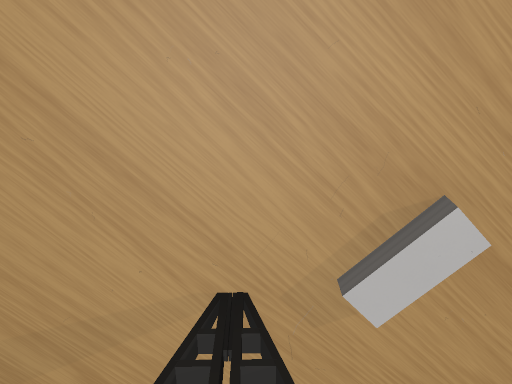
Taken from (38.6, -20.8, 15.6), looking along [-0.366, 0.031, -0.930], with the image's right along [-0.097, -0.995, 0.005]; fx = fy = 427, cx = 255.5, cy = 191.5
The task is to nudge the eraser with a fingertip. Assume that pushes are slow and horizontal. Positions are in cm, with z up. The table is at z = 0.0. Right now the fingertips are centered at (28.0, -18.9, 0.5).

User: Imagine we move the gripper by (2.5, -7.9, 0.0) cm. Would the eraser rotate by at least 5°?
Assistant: Yes.
